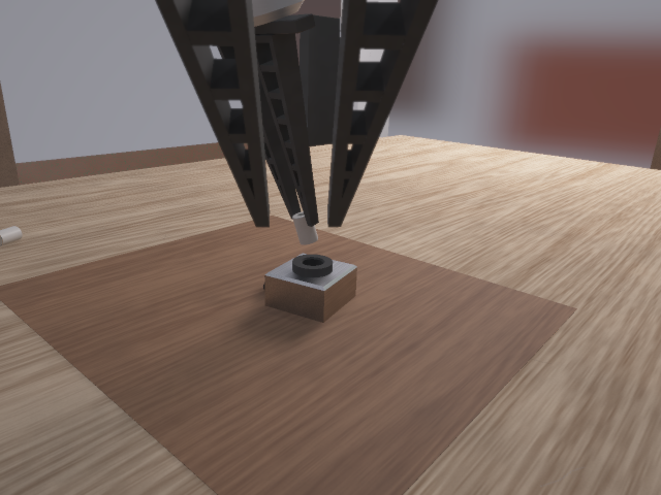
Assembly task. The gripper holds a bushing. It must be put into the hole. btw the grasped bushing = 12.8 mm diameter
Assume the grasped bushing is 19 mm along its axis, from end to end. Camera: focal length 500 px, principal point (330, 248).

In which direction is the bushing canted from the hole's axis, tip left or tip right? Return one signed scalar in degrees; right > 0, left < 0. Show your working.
Tip at (309, 241)
10 mm back along its center line: (305, 227)
If it were straight, that would be at (309, 226)
The difference has a component of 4.2 px left
At about 1.51 px/mm, that's 4.2 / 1.51 = 2.8 mm
Its back end leans asin(2.8 / 10) = 16° that way, so its tip points right
Answer: 16
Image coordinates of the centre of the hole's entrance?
(312, 261)
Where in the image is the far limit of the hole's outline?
(312, 257)
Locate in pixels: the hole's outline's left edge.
(302, 261)
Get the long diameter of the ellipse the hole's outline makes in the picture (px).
21 px
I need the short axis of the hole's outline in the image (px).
8 px
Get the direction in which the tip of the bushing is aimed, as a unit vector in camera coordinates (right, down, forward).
[0.24, 0.90, 0.35]
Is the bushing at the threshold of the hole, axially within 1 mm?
No
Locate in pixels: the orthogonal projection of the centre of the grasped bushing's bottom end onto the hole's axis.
(313, 242)
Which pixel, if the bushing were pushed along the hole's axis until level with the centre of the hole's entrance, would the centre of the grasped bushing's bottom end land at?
(308, 259)
